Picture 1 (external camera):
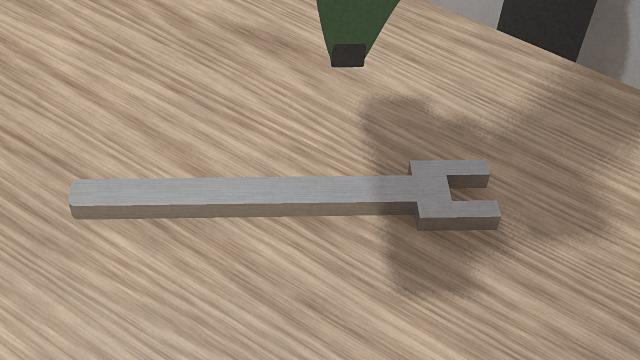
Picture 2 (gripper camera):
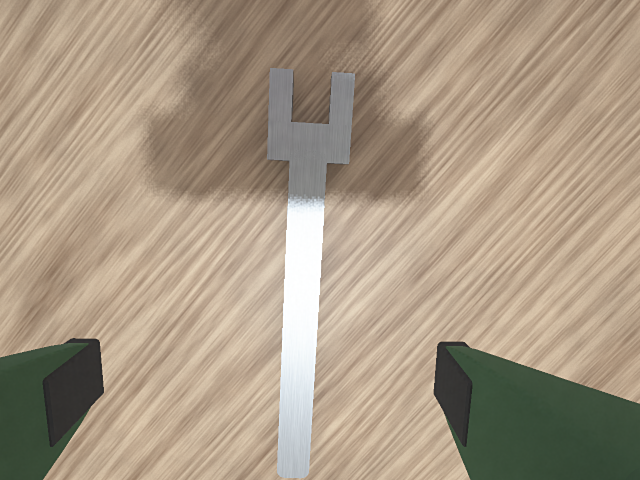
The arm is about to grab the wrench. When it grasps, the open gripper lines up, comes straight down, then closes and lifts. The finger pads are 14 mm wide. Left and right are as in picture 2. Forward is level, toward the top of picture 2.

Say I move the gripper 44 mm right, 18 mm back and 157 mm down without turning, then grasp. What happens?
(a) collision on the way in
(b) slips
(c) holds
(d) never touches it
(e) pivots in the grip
a
